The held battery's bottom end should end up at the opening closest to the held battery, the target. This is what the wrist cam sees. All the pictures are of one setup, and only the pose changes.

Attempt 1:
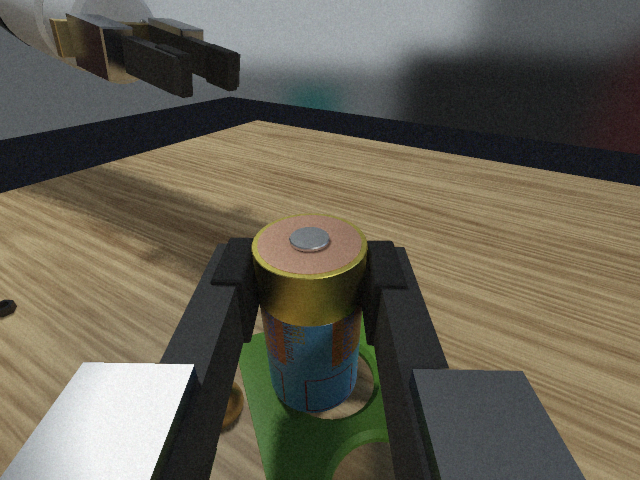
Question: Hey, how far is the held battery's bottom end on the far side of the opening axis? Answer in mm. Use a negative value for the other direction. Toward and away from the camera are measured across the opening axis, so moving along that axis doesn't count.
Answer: -2.5
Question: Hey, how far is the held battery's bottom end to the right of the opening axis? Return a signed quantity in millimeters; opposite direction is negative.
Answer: -6.1
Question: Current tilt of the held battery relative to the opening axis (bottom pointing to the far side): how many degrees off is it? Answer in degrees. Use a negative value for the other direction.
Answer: 2
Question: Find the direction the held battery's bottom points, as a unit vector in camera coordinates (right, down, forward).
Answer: [0.01, 0.83, 0.56]

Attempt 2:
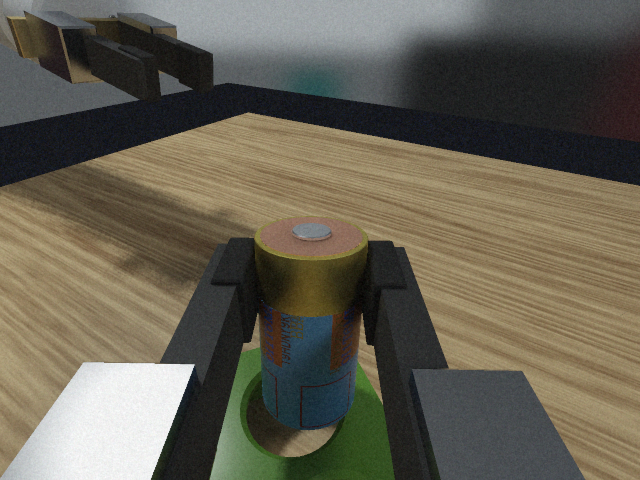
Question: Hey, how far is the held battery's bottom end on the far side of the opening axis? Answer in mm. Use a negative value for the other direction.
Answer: -0.9
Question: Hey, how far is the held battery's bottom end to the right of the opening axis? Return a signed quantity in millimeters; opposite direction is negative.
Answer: 5.8
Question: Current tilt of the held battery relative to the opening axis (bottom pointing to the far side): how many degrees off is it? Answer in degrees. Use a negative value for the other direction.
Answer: -11
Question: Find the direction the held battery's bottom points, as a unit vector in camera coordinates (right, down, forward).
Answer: [-0.03, 0.92, 0.39]

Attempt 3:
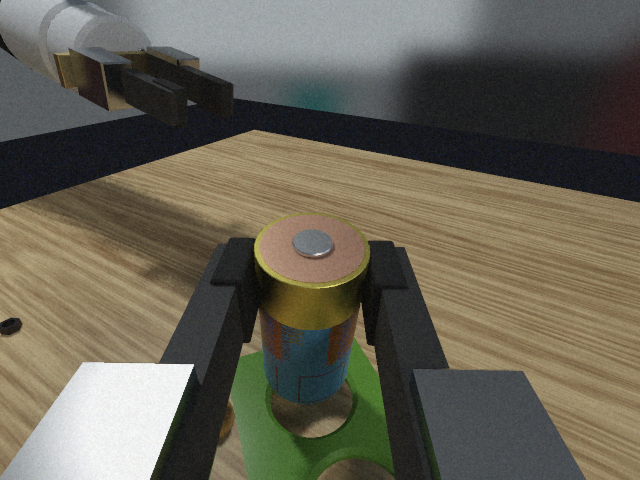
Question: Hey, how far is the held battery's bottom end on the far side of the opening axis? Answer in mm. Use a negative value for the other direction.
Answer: -1.2
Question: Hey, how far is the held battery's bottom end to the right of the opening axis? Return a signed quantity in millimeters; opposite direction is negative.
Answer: -2.3
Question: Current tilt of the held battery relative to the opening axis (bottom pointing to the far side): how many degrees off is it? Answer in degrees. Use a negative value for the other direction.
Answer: 7
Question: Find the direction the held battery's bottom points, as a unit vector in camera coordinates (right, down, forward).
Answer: [-0.06, 0.78, 0.63]

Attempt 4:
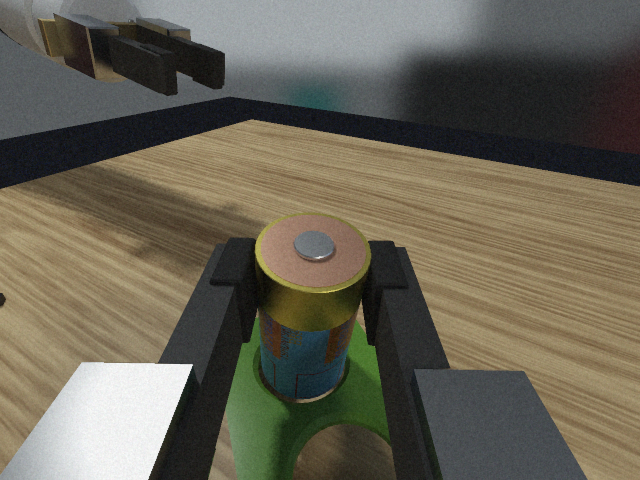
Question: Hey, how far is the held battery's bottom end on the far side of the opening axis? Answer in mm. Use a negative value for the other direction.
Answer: -2.2
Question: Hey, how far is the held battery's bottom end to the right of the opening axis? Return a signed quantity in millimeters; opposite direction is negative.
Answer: 0.5
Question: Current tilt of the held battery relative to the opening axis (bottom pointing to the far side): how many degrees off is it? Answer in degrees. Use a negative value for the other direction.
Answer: 10
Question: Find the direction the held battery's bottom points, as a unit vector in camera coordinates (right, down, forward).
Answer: [-0.08, 0.75, 0.66]

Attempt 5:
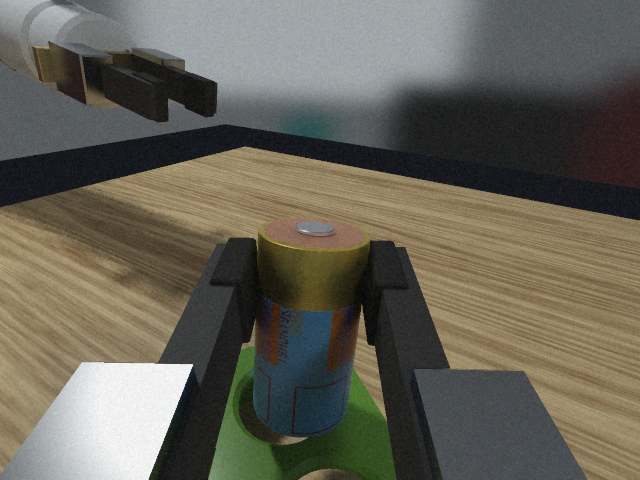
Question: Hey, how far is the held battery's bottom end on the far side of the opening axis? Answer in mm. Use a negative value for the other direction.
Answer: -10.0
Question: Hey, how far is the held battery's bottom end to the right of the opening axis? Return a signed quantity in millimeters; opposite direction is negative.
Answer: 5.8
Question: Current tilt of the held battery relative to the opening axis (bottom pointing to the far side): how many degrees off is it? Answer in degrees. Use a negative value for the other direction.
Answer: -10
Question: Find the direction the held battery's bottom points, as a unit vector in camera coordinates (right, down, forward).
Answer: [-0.08, 0.95, 0.30]
